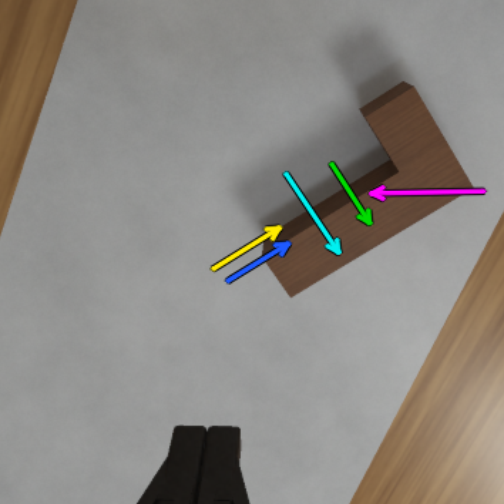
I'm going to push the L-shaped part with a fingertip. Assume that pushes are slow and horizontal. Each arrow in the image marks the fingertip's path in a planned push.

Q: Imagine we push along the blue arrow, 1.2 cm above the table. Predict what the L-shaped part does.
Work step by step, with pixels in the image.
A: The push goes from (228, 280) to (288, 243).
In the image, it goes mostly right.
The center of mass is at (371, 194).
The push's line passes through the center of mass.
Pushing right, through the center of mass, slides it with almost no turn.
Answer: It slides along with almost no turn.
